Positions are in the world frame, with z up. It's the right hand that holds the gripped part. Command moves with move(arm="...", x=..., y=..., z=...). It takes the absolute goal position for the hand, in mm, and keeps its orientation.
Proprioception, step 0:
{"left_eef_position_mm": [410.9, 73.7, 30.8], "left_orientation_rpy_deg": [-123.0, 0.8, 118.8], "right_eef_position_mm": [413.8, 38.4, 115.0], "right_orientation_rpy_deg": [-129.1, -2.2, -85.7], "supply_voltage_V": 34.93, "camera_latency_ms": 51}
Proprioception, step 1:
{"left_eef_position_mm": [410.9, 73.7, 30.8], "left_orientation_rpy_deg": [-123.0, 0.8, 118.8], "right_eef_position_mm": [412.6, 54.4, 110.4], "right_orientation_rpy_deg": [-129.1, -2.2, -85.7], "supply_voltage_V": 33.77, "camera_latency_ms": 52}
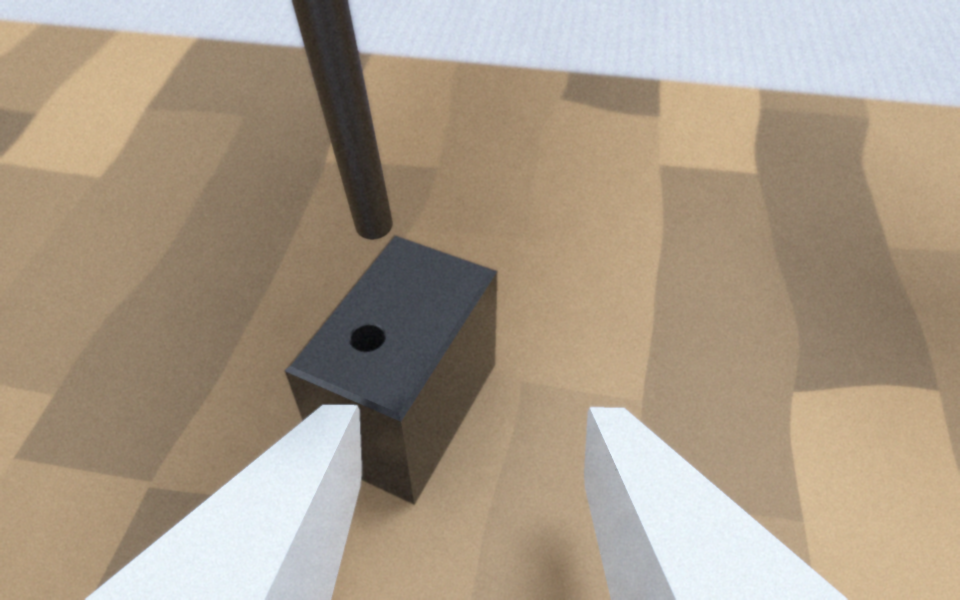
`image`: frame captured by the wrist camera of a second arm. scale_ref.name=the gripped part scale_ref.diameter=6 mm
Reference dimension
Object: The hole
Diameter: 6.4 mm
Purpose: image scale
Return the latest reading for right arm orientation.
[-129.1, -2.2, -85.7]

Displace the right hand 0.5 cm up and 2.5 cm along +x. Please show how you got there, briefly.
Now at [412.6, 54.4, 110.4]
Move by [25.0, 0.0, 5.0]
x: 412.6 + 25.0 = 437.6
y: 54.4 + 0.0 = 54.4
z: 110.4 + 5.0 = 115.4
Final answer: move(arm="right", x=437.6, y=54.4, z=115.4)
